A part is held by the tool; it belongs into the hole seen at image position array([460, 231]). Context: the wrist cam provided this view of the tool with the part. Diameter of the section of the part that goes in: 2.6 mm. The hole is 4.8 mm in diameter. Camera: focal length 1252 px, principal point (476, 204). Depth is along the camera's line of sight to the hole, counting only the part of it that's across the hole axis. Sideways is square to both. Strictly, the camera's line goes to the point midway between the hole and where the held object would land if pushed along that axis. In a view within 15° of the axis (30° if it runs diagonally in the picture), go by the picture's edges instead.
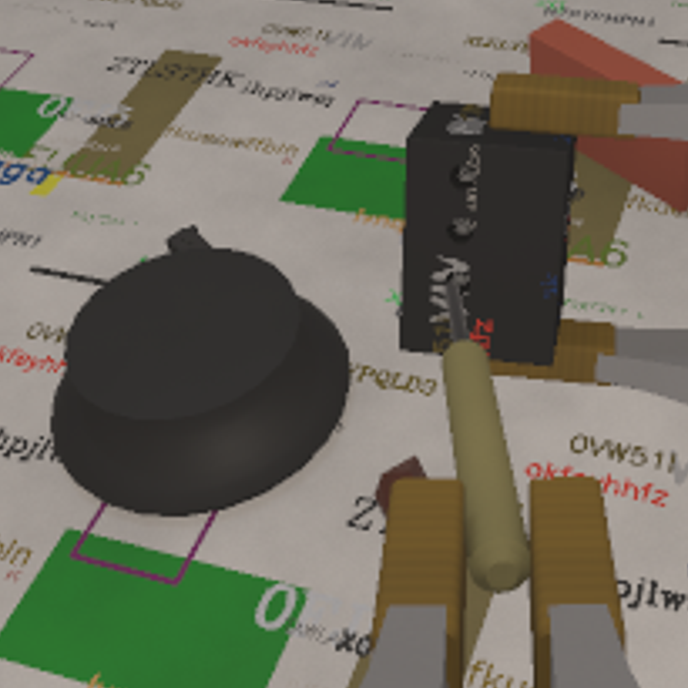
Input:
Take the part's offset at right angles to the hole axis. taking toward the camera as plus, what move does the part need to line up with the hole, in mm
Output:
+4 mm
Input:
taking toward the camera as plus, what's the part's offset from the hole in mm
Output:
-4 mm
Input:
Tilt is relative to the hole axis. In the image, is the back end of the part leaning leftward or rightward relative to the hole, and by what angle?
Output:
Rightward, 12°
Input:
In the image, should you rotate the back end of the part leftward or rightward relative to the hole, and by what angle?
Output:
Leftward, 12°
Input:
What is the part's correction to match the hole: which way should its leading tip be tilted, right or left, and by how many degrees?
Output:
Right, 12 degrees
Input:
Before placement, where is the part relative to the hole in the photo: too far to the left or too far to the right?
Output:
It's too far to the right.
